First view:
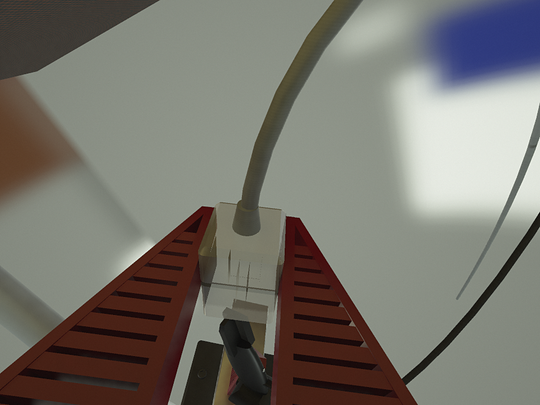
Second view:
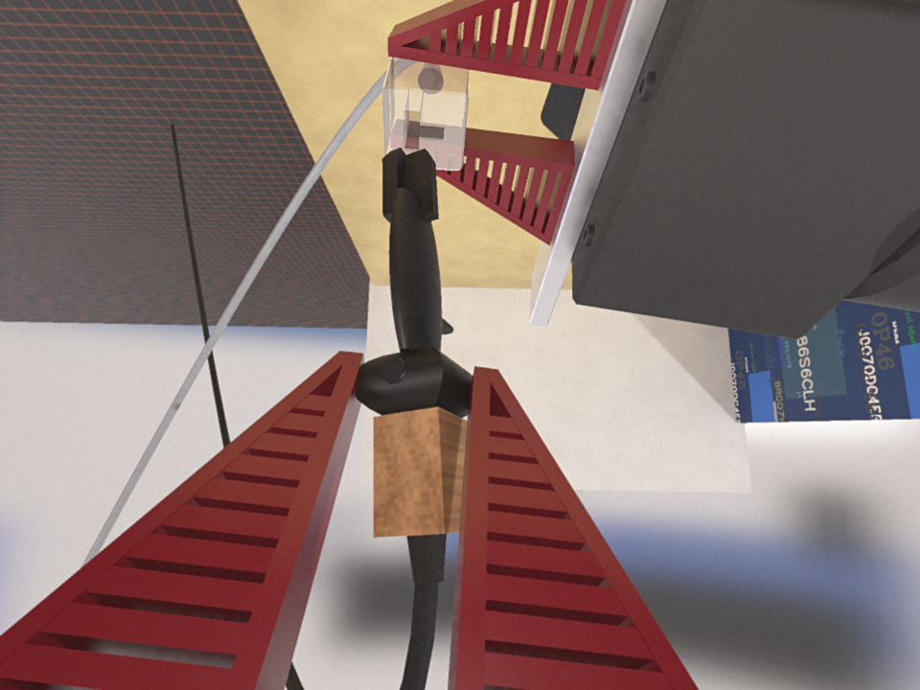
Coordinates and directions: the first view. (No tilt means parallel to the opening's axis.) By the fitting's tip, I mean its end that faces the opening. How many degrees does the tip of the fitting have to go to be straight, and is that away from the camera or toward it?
9°, toward the camera
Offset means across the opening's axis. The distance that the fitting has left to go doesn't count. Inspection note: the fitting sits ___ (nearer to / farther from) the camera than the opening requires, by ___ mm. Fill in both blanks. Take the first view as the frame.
Farther from, 2 mm
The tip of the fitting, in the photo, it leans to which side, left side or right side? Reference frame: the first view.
left
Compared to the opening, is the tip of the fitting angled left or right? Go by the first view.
Left.
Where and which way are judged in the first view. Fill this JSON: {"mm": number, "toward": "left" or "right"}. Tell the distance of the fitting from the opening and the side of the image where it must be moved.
{"mm": 4, "toward": "right"}
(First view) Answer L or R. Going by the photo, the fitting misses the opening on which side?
L
